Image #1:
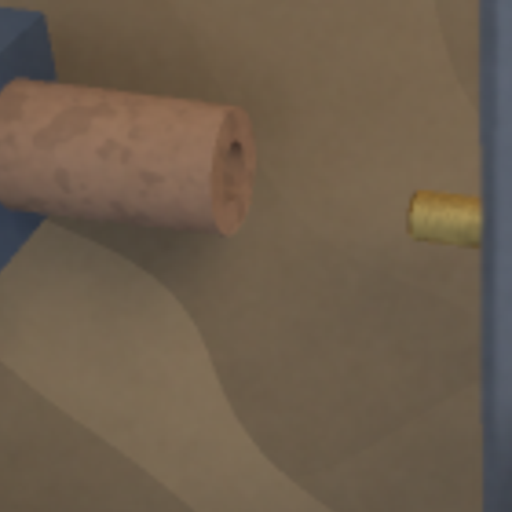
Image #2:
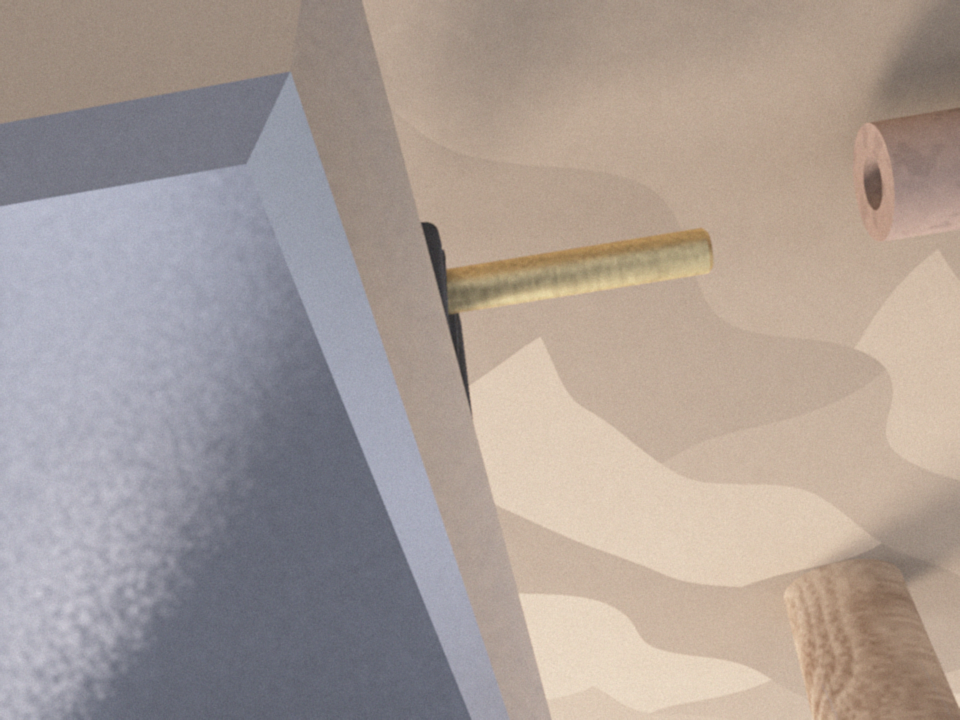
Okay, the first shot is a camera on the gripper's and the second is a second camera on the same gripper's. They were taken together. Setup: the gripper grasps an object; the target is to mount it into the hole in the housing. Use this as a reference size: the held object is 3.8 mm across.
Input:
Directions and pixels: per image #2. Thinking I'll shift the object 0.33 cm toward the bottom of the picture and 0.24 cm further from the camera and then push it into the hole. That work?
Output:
Not yet. That move goes the wrong way. Shift the object 0.33 cm toward the top of the picture and 0.24 cm further from the camera. Then guide it straight in.
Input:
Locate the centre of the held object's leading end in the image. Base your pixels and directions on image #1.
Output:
(412, 214)
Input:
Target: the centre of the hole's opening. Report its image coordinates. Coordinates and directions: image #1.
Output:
(234, 171)
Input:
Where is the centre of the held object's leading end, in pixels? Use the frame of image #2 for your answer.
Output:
(709, 249)
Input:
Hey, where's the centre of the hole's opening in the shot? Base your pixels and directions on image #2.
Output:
(872, 182)
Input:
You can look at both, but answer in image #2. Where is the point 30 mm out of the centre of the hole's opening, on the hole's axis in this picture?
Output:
(516, 241)
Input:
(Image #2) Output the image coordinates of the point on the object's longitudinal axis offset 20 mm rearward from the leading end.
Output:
(470, 288)
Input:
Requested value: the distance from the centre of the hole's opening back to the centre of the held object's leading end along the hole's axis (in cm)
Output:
1.43 cm
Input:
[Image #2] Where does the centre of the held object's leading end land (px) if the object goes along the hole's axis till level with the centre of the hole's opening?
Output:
(887, 221)
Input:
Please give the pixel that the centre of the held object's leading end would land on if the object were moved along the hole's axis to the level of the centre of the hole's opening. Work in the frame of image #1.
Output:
(215, 190)
